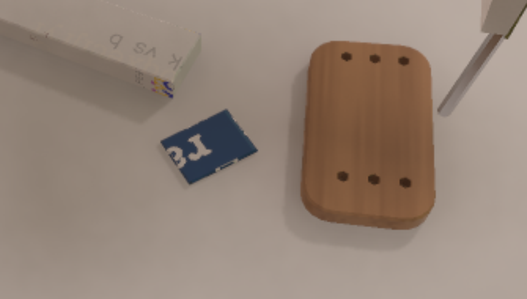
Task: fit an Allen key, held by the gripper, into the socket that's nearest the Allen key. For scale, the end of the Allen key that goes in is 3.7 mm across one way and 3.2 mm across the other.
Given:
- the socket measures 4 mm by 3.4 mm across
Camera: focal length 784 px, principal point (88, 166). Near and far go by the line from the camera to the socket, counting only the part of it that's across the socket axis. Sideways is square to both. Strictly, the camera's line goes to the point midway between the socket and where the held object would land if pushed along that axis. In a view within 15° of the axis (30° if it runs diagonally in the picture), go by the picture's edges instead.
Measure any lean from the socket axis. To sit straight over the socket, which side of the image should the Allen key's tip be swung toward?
Right
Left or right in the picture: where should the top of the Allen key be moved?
Left
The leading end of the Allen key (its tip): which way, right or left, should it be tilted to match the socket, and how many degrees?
Right, 6°
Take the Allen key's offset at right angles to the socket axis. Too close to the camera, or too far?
Too far.
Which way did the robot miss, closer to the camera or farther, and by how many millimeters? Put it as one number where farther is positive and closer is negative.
+1.3 mm
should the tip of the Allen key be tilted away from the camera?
yes
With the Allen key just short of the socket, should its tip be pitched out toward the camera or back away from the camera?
Back away from the camera
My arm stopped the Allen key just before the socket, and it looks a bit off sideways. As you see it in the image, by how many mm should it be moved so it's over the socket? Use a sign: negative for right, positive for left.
+0.9 mm
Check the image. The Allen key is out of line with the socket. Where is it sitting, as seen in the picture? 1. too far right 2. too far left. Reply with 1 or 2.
1
